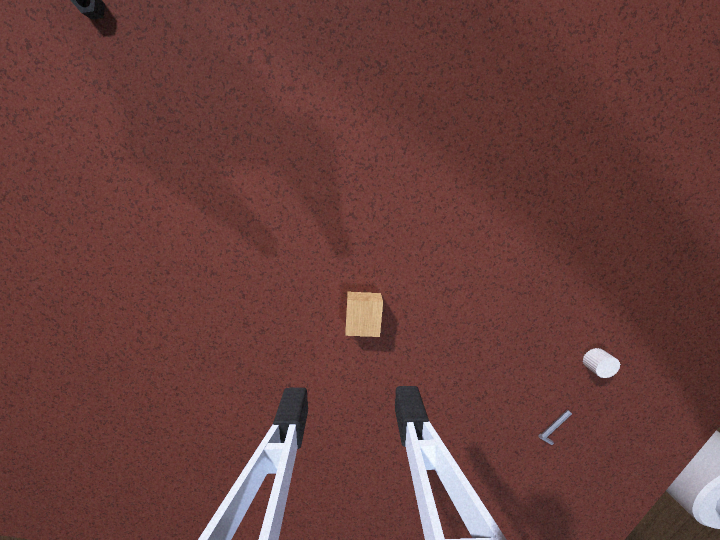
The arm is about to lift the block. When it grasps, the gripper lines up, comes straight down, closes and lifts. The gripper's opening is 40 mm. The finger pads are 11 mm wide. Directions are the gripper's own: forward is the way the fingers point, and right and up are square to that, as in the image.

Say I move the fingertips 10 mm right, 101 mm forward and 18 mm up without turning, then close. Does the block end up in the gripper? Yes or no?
No
